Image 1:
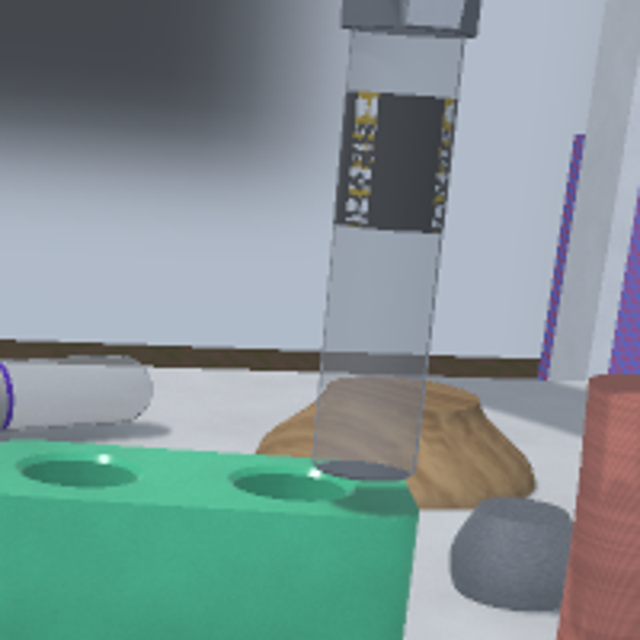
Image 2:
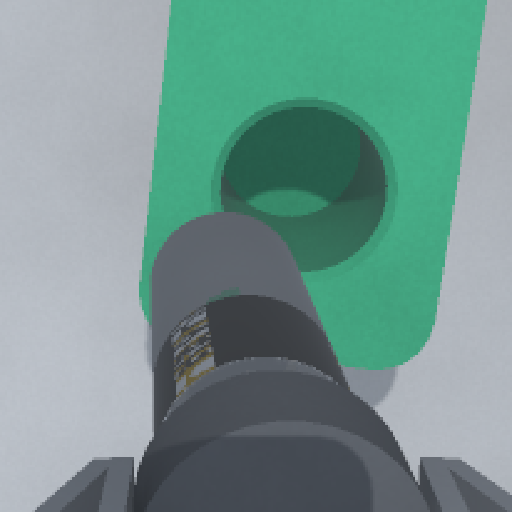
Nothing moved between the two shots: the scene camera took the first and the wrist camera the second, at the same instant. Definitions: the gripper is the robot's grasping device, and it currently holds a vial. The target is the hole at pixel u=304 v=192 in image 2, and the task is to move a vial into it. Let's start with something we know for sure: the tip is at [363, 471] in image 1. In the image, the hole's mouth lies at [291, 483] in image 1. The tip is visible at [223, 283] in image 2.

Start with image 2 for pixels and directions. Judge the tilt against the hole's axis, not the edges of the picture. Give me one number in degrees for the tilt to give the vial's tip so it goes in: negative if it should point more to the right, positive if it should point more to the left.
-3°
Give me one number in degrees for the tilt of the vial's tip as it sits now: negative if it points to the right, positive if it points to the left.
+3°
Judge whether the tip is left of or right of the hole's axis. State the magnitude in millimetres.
12 mm left
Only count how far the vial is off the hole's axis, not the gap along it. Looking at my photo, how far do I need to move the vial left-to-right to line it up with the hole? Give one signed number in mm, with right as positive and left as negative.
+12 mm
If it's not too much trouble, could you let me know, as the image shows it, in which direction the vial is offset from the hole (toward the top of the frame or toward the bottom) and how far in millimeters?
Toward the bottom of the frame, 13 mm
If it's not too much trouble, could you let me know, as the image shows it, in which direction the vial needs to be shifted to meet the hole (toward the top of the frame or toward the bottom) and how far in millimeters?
Toward the top of the frame, 13 mm
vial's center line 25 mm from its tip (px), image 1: [375, 352]
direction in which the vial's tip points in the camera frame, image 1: [-0.07, 0.94, 0.33]
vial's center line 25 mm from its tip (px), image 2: [233, 329]
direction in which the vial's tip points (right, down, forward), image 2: [-0.05, -0.25, 0.97]
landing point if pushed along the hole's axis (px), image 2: [223, 273]
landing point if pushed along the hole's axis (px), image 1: [359, 500]
